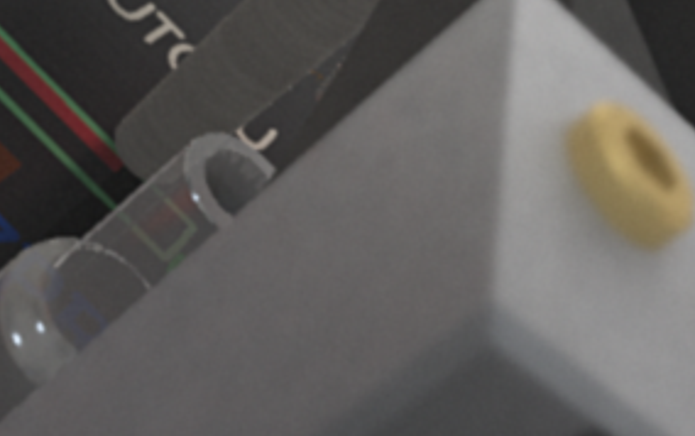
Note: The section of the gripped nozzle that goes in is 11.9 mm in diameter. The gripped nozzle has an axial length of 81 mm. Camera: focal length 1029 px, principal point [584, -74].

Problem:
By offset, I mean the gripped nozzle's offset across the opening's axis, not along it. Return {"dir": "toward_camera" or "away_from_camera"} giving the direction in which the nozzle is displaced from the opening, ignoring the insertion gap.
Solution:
{"dir": "toward_camera"}
